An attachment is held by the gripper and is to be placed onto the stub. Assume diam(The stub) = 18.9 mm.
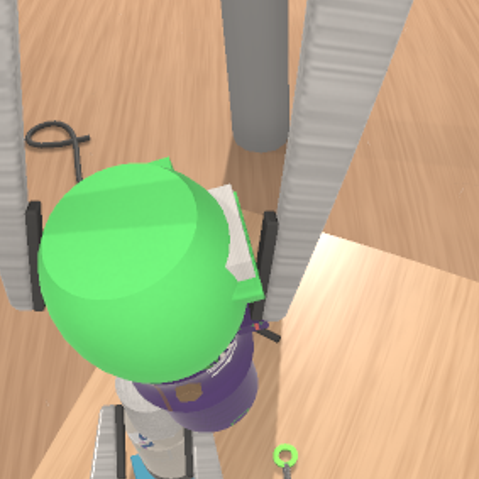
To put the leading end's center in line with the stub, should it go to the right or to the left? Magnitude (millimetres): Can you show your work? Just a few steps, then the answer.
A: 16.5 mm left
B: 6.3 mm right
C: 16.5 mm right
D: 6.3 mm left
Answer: Leading end at [209, 386], stub at [146, 379]
Gap along the axis ≈ 9.5 mm
Pushed straight on, it lands at [211, 398]
Its miss has a component of 58.3 px to the right
Scale that way ≈ 3.53 px/mm
Offset = 58.3 / 3.53 = 16.5 mm
Answer: A
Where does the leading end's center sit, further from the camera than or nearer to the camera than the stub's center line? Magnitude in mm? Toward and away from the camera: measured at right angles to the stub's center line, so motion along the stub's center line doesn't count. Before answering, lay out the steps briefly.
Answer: Leading end at [209, 386], stub at [146, 379]
Gap along the axis ≈ 9.5 mm
Pushed straight on, it lands at [211, 398]
Its miss has a component of 35.4 px nearer to the camera
Scale that way ≈ 3.28 px/mm
Offset = 35.4 / 3.28 = 10.8 mm
Answer: nearer, 10.8 mm
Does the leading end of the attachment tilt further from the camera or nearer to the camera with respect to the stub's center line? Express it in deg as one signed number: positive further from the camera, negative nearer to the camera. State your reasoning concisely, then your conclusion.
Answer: Leading end at [209, 386]
50 mm back along its center line: [157, 297]
If it were straight, that would be at [196, 294]
The difference has a component of 8.7 px further from the camera
At about 4.37 px/mm, that's 8.7 / 4.37 = 2.0 mm
Its back end leans asin(2.0 / 50) = 2° that way, so its leading end points nearer to the camera
Answer: -2
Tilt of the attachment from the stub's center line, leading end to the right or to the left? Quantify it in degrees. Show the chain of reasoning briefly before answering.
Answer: Leading end at [209, 386]
50 mm back along its center line: [157, 297]
If it were straight, that would be at [196, 294]
The difference has a component of 38.1 px to the left
At about 5.02 px/mm, that's 38.1 / 5.02 = 7.6 mm
Its back end leans asin(7.6 / 50) = 9° that way, so its leading end points to the right
Answer: right, 9°
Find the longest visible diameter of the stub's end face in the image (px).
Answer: 52 px
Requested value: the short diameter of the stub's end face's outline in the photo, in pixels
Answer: 47 px
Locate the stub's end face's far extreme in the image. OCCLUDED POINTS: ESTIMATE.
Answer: [140, 356]
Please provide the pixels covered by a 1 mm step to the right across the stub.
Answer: 3.5
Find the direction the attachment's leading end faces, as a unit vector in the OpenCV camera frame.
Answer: [0.29, 0.42, 0.86]
